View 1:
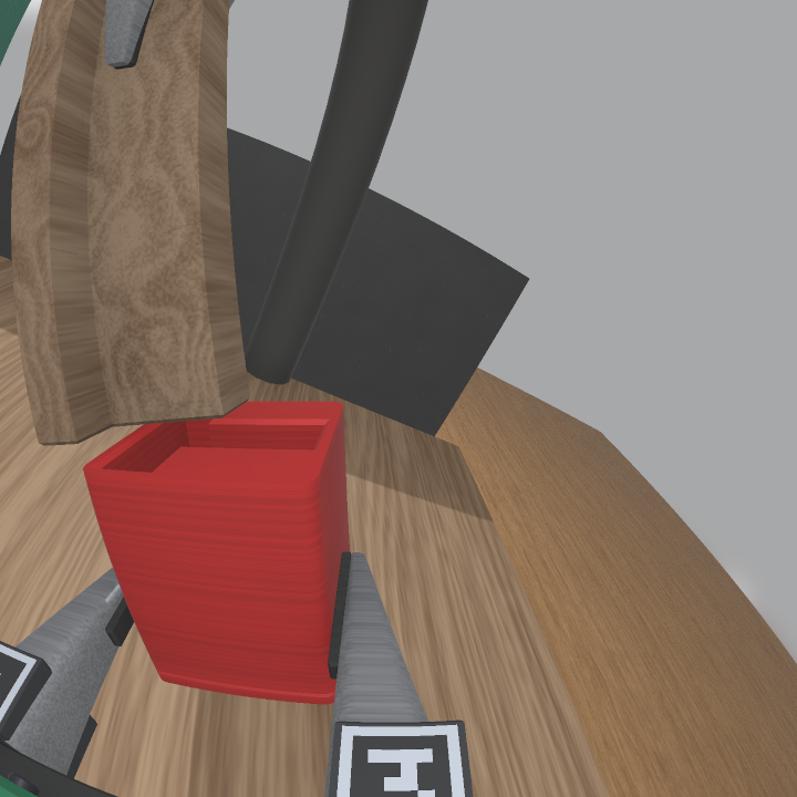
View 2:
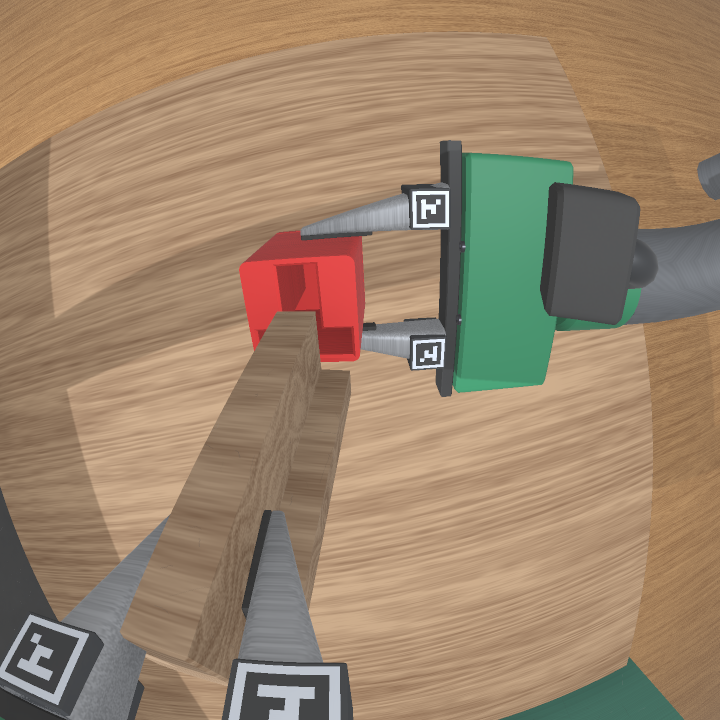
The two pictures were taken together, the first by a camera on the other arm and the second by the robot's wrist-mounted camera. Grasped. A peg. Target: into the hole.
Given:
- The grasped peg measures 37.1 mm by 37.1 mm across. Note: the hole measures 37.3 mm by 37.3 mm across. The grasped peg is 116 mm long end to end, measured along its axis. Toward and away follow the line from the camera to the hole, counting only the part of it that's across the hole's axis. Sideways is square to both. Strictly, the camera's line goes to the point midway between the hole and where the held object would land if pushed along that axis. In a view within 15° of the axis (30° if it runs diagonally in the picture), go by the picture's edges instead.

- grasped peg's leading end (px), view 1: (158, 416)
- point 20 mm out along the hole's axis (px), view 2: (289, 337)
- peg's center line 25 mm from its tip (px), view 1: (140, 294)
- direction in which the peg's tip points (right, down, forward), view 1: [0.09, 0.97, 0.22]
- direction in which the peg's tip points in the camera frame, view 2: [0.12, -0.59, 0.80]

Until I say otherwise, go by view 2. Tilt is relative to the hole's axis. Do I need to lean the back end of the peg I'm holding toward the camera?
Yes.

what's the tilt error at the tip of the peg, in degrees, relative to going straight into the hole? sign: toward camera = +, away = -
+6.2°
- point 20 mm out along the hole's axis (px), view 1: (216, 329)
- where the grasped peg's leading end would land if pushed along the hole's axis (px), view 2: (303, 349)
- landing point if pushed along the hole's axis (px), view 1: (161, 429)

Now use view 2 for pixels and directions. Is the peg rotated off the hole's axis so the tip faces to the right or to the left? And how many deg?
right, 0.8°

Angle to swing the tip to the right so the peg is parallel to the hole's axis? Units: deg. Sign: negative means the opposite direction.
-0.8

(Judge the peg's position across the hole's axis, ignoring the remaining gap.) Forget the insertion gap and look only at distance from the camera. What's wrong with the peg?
Too far from the camera.

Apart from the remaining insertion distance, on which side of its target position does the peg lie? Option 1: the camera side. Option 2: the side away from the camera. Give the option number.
2
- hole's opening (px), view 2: (300, 313)
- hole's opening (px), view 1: (225, 431)

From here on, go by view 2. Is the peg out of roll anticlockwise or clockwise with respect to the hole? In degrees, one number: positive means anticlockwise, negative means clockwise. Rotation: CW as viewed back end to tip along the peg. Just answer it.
-1.6

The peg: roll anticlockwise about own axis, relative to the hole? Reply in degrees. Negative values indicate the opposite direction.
-1.6
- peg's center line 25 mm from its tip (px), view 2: (285, 394)
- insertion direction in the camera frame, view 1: [0.00, 0.96, 0.28]
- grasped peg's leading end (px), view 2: (302, 352)

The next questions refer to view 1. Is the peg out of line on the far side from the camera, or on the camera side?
On the far side from the camera, 7.8 mm.

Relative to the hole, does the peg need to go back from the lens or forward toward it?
Forward toward the lens, 7.8 mm.
